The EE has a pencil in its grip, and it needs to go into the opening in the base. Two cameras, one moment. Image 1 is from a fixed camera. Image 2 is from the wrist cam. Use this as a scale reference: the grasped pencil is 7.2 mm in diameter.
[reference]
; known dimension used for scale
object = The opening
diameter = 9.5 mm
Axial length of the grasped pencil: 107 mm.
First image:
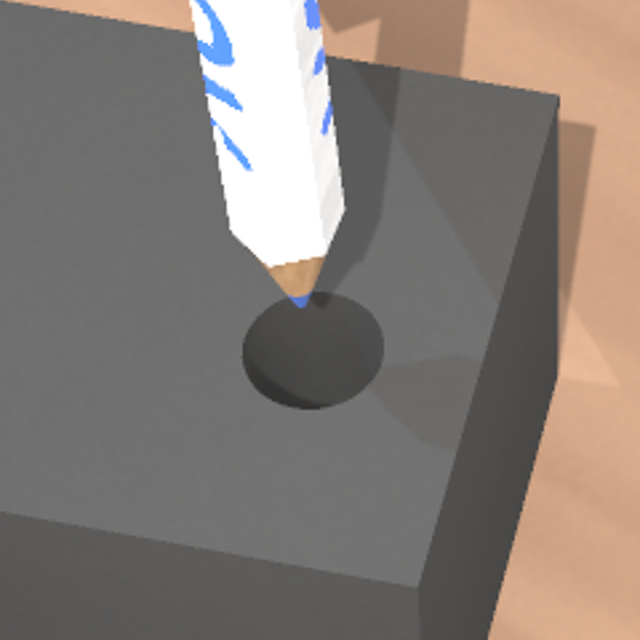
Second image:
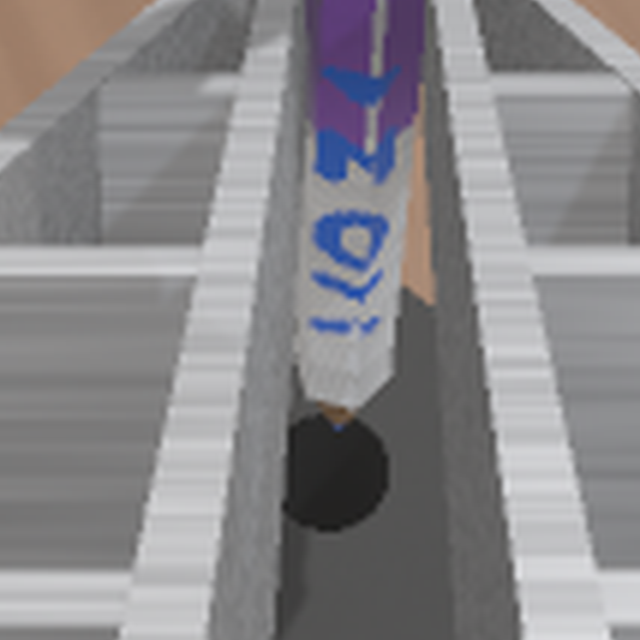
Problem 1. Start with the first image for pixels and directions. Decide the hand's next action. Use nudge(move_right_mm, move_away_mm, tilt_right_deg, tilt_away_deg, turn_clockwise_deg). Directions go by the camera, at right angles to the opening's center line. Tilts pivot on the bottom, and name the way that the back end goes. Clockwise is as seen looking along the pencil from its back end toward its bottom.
nudge(0.5, 0.8, 2, 2, 0)
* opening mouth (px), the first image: (313, 349)
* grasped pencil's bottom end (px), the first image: (301, 302)
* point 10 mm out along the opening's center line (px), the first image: (305, 260)
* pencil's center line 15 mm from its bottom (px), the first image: (280, 165)
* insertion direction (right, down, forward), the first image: [-0.06, 0.68, 0.73]
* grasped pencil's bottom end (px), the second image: (338, 425)
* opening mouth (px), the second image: (329, 470)
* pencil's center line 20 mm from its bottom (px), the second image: (347, 284)
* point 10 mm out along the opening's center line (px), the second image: (327, 410)
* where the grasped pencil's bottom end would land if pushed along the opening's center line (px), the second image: (338, 463)
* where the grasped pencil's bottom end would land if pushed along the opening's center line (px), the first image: (306, 360)

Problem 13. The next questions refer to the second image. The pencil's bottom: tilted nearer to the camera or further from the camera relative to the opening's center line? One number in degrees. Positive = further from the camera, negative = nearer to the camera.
-1

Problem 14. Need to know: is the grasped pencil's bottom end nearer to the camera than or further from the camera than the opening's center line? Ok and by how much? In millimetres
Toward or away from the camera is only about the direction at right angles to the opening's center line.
0.5 mm further
